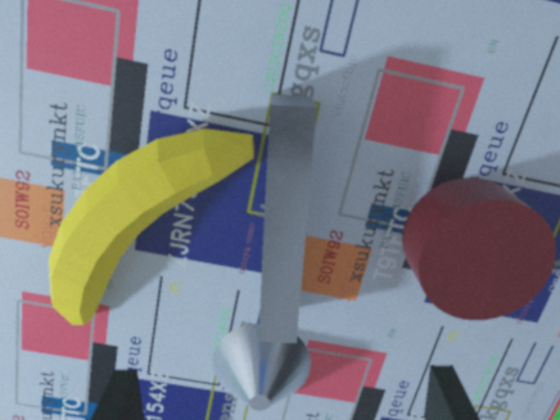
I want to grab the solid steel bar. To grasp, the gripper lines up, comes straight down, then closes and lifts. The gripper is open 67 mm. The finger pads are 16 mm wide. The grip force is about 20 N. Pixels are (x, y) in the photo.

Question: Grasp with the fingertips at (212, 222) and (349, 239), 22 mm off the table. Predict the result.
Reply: It's held firmly, and lifts cleanly.
